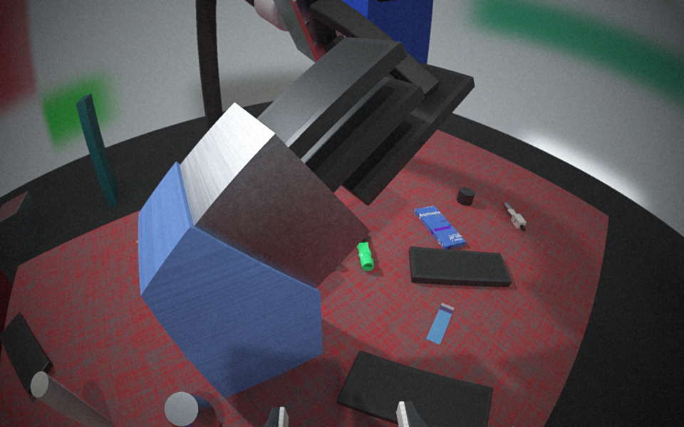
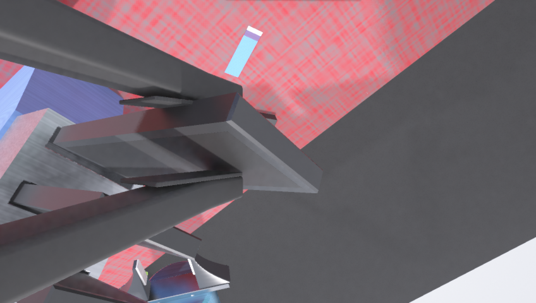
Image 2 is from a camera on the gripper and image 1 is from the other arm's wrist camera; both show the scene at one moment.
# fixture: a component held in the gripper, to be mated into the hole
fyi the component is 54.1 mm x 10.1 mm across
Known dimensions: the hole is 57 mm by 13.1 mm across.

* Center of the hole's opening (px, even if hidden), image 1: [333, 196]
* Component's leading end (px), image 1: [341, 185]
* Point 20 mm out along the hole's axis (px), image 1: [351, 176]
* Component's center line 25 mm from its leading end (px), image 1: [364, 160]
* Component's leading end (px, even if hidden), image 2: [102, 157]
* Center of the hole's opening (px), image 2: [97, 161]
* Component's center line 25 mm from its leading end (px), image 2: [124, 156]
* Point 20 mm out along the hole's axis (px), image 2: [113, 160]
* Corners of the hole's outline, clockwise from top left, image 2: [58, 126], [139, 172], [130, 190], [45, 146]
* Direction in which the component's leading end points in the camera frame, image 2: [-0.77, 0.03, 0.63]
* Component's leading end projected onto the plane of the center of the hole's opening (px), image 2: [94, 157]
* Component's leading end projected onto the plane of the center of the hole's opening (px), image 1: [331, 195]
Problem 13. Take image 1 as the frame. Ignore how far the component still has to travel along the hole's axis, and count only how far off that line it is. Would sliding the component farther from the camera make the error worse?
Yes
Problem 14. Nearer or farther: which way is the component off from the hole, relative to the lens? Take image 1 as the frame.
Farther
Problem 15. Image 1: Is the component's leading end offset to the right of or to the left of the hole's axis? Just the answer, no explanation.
Left
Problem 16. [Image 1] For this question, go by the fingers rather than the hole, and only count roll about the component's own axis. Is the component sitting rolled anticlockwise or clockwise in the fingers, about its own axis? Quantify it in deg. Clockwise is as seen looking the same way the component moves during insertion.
Clockwise, 29°
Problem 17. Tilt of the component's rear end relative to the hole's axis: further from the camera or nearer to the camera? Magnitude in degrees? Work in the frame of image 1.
Further, 1°
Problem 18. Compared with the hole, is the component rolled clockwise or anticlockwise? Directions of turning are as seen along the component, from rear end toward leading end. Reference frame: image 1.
Anticlockwise
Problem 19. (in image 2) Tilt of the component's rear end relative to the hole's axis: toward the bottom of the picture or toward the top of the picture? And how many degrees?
0°
